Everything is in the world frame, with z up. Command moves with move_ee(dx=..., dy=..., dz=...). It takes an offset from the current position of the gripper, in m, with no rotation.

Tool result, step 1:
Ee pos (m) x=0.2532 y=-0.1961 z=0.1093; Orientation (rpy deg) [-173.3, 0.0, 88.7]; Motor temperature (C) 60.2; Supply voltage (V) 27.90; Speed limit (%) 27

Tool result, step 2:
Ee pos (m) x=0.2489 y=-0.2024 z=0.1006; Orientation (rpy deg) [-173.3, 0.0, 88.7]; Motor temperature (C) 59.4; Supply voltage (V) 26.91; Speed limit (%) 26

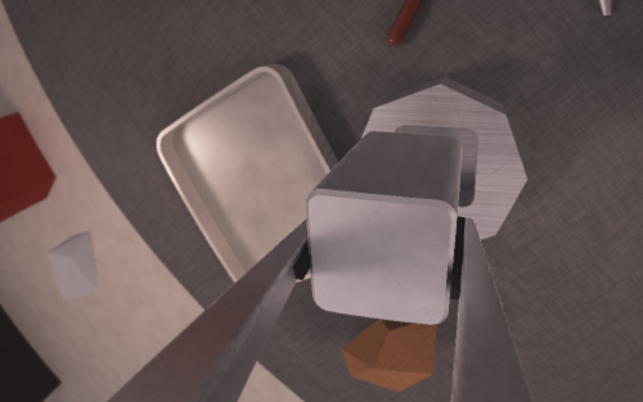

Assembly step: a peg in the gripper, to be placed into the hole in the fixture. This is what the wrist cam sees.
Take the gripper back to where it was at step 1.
move_ee(dx=0.0043, dy=0.0063, dz=0.0087)
